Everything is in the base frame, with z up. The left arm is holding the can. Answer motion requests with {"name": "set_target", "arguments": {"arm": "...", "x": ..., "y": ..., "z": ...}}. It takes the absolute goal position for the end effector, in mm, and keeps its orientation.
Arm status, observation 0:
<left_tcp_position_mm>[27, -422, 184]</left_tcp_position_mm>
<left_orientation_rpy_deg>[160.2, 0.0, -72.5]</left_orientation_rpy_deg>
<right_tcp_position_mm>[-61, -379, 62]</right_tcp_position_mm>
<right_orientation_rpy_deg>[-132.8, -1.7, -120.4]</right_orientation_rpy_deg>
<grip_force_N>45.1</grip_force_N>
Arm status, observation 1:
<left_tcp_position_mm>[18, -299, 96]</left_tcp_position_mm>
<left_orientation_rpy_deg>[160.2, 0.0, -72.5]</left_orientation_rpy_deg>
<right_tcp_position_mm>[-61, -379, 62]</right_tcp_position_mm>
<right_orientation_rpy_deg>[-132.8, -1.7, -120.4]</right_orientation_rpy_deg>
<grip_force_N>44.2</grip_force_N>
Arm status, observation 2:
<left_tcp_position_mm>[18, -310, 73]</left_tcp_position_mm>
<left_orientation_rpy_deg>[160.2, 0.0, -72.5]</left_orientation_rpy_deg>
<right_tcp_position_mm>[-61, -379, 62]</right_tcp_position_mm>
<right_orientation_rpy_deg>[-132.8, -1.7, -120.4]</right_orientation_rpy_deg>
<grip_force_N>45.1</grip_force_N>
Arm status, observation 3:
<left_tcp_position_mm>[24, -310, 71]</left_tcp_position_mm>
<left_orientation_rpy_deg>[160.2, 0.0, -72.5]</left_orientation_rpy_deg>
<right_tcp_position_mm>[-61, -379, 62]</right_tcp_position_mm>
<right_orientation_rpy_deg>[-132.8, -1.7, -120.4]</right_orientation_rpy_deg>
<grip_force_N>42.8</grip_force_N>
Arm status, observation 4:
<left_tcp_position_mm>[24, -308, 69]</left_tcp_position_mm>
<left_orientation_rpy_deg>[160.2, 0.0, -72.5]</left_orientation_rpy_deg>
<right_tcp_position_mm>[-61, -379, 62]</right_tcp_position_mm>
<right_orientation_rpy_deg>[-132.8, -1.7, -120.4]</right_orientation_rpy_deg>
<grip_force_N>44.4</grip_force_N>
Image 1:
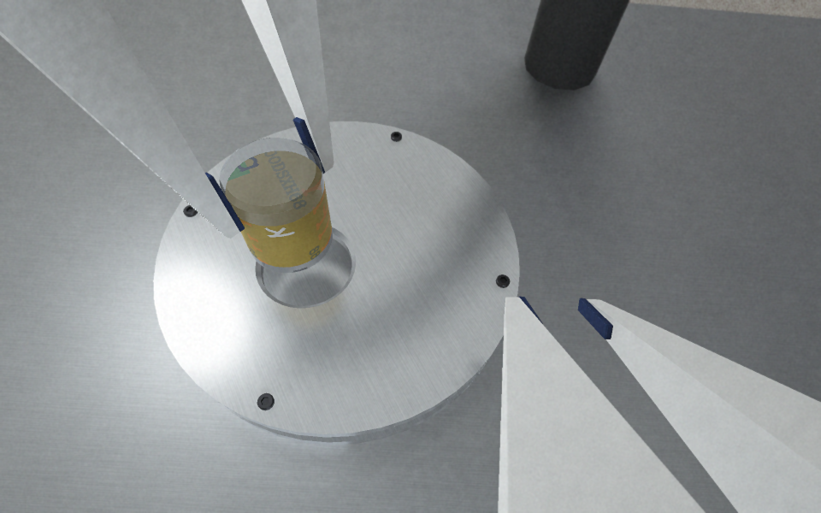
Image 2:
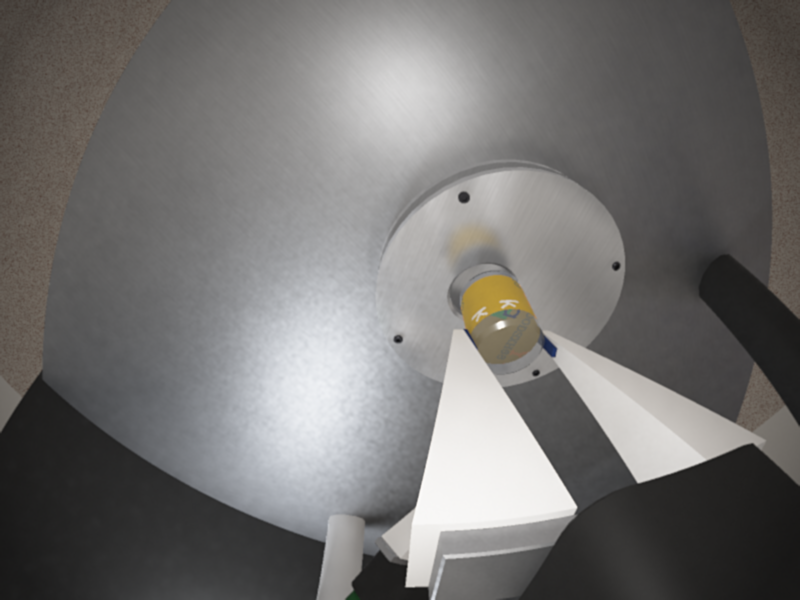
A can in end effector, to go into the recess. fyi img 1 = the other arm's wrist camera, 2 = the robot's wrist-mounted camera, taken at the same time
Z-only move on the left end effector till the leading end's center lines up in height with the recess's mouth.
{"name": "set_target", "arguments": {"arm": "left", "x": 24, "y": -308, "z": 57}}
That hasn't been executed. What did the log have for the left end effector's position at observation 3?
[24, -310, 71]
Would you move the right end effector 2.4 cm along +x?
{"name": "set_target", "arguments": {"arm": "right", "x": -37, "y": -379, "z": 62}}
